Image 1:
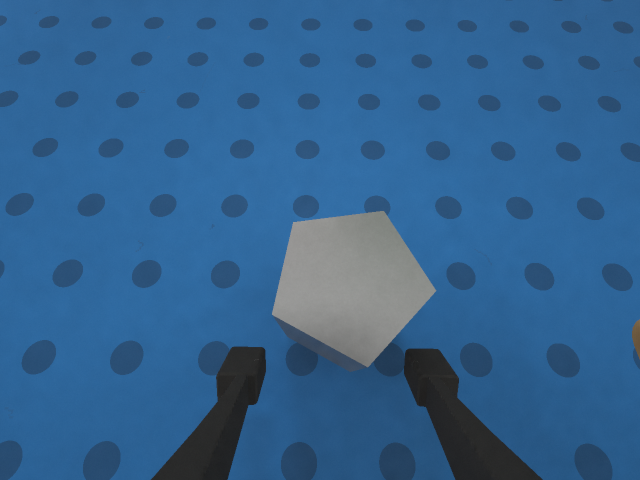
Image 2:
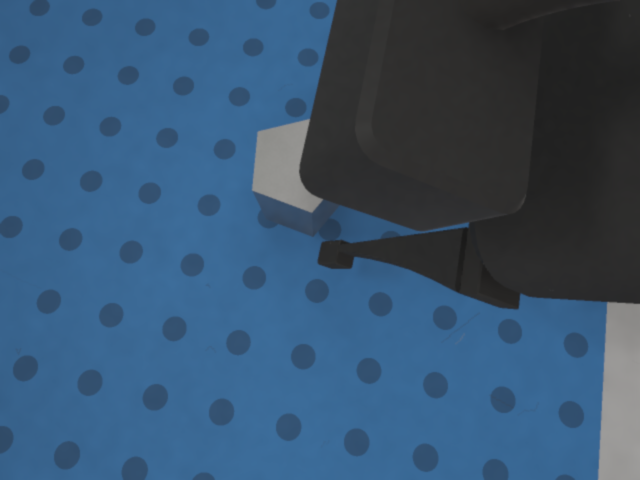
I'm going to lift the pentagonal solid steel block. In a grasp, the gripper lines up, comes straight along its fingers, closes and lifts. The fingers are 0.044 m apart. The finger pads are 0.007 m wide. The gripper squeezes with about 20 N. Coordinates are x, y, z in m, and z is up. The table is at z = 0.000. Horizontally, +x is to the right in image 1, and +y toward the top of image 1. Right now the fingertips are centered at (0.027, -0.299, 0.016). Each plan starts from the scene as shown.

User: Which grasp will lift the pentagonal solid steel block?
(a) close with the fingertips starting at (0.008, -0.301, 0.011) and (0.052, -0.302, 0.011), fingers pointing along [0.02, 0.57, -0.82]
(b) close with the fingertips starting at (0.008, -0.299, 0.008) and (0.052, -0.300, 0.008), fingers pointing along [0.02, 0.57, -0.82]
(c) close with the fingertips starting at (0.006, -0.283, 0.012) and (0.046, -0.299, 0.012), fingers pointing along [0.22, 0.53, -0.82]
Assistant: (c)

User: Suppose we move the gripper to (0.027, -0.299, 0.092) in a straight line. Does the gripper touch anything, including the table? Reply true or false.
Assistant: false

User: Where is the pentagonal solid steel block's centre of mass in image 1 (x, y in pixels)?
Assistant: (344, 297)

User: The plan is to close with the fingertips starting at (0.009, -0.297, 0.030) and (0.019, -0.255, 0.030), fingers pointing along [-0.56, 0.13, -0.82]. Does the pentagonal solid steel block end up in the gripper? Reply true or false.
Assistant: true

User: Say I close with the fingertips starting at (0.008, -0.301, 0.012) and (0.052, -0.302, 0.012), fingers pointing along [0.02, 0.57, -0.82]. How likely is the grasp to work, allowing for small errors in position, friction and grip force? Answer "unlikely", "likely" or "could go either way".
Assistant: unlikely

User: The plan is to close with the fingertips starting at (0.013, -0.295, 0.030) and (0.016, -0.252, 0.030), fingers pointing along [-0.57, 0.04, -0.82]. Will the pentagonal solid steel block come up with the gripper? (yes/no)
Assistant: no

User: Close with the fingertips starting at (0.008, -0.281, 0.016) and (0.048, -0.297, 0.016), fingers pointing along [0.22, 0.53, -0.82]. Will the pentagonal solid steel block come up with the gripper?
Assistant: Yes

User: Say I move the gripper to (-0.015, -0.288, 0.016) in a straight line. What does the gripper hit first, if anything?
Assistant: The pentagonal solid steel block
